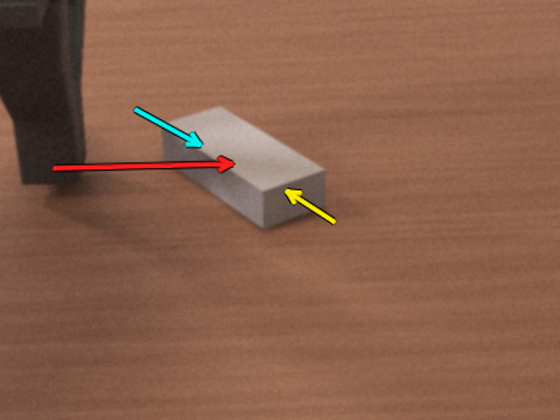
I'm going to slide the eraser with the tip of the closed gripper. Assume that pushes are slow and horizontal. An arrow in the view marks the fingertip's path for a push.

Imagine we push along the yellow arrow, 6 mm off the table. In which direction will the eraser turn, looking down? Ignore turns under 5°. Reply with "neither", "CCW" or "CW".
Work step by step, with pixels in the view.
The push goes from [333, 221] to [287, 191].
In the view, it goes mostly left.
The center of mass is at [240, 163].
The push's line passes through the center of mass.
Pushing left, through the center of mass, slides it with almost no turn.
Answer: neither
